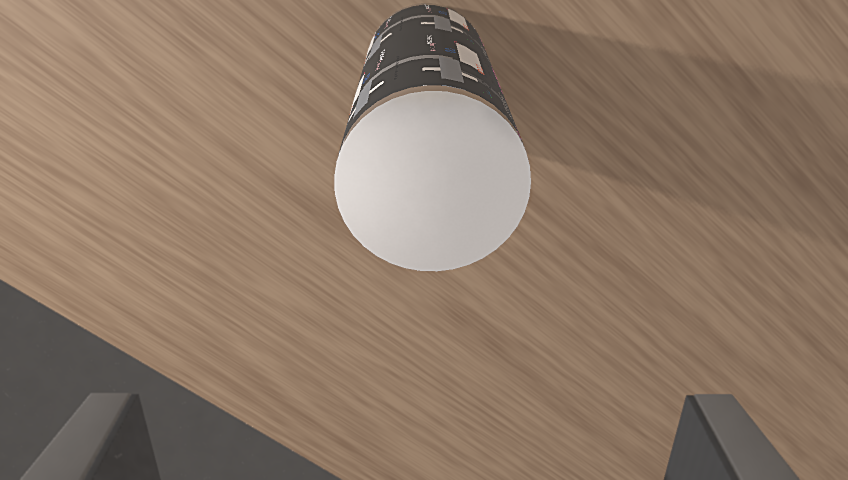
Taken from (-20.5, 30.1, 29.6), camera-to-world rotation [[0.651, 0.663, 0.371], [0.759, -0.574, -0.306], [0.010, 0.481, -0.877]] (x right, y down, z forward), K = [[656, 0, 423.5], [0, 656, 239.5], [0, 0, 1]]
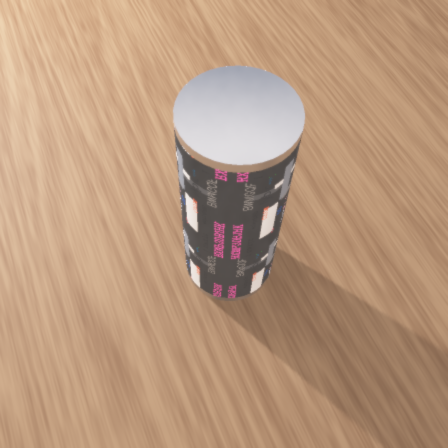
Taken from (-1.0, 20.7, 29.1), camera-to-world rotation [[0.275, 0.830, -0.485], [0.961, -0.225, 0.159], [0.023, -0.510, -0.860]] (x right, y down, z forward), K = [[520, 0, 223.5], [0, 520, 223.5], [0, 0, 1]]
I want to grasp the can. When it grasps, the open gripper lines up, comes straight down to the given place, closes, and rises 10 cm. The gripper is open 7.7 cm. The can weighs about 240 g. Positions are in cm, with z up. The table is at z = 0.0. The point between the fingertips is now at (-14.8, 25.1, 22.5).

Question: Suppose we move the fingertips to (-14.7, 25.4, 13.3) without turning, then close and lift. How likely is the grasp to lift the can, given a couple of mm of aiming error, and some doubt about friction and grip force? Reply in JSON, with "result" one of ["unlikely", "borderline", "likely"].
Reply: {"result": "borderline"}
